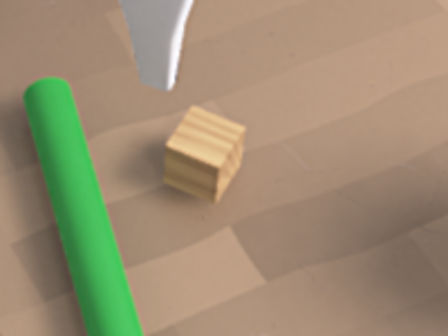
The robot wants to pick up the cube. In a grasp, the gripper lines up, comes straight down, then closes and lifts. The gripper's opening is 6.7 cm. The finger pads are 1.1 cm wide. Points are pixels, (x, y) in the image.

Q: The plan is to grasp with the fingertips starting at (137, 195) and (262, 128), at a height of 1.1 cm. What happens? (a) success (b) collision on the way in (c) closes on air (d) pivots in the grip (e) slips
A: a
